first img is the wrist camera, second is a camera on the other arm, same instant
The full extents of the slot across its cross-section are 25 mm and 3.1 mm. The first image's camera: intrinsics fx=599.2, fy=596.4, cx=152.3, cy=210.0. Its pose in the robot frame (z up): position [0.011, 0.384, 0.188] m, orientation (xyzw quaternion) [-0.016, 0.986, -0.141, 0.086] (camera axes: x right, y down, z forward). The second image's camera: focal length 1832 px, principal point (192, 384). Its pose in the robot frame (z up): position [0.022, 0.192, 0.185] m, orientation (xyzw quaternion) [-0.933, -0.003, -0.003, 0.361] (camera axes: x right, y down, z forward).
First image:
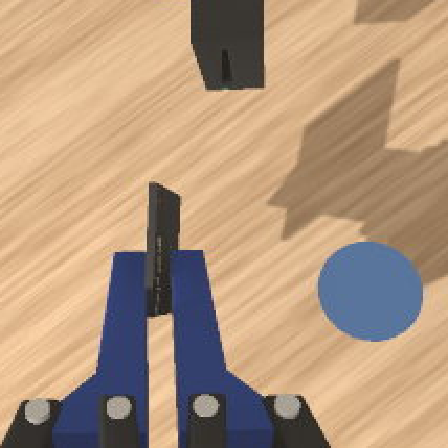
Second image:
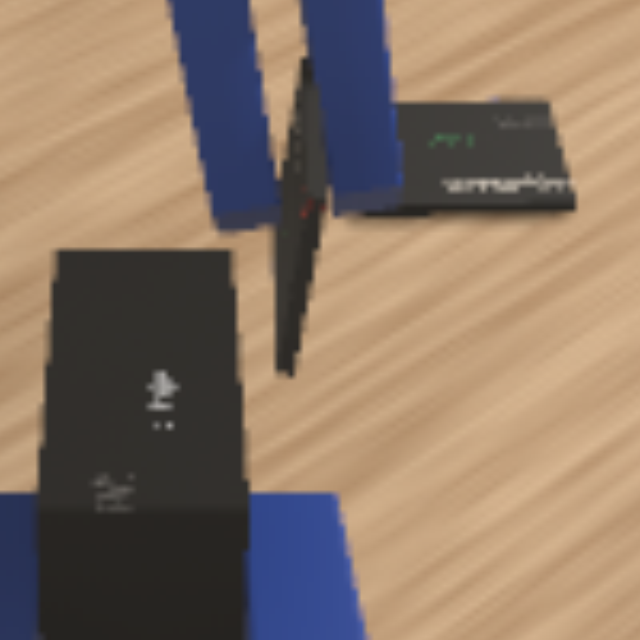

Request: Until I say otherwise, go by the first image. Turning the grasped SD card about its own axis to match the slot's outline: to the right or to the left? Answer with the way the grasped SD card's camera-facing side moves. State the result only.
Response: right

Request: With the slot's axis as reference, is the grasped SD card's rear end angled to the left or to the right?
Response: left

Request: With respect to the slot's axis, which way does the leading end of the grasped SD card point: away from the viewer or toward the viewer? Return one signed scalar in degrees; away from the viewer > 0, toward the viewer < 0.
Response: 0

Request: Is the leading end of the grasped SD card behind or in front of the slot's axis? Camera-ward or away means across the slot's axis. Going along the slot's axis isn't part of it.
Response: behind

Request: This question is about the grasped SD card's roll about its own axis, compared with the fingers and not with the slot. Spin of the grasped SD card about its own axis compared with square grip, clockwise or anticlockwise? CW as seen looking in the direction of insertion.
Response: anticlockwise
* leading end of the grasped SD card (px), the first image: (166, 189)
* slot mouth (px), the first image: (224, 68)
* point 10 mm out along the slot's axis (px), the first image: (224, 107)
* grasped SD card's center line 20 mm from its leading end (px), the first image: (162, 267)
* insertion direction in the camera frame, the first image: [0.00, -1.00, 0.10]
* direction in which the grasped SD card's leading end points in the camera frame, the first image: [0.04, -0.99, 0.10]
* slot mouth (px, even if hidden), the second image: (162, 407)
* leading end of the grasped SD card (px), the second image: (301, 290)
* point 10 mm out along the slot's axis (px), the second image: (161, 346)
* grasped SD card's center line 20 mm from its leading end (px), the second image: (296, 195)
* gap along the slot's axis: 29.2 mm
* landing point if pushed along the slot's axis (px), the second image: (320, 458)
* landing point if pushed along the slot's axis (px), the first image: (166, 79)

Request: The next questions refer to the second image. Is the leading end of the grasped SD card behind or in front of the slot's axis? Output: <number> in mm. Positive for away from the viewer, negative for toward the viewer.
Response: +7.4

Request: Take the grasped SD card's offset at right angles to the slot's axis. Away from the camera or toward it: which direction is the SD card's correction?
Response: Toward the camera.
